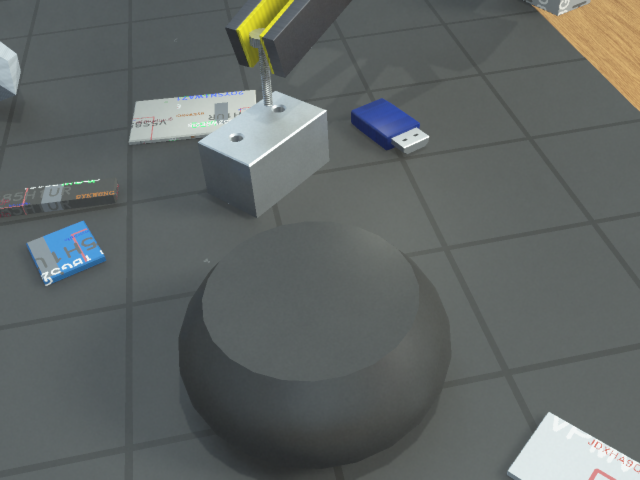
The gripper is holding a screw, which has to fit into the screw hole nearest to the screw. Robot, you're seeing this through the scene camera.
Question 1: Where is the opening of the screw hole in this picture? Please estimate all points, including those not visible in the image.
(278, 108)
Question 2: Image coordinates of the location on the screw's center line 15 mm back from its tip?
(265, 71)
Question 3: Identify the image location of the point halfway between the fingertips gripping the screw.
(255, 52)
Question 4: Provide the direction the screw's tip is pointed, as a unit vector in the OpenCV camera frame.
[0.04, 0.74, 0.67]
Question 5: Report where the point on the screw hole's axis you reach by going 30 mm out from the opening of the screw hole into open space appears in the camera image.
(271, 41)
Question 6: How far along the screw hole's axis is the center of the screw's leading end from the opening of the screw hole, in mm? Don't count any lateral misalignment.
1.8 mm
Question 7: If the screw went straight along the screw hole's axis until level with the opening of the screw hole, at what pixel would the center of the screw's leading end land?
(268, 108)
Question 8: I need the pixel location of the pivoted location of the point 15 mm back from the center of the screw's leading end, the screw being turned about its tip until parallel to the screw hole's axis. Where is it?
(264, 72)
